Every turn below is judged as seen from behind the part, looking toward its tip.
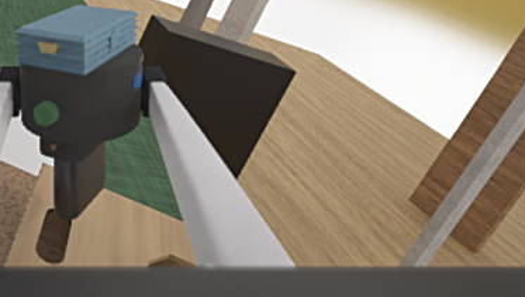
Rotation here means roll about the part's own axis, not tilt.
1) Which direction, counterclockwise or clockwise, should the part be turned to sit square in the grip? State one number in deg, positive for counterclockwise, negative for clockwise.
28
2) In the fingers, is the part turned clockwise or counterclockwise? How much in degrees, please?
28° clockwise
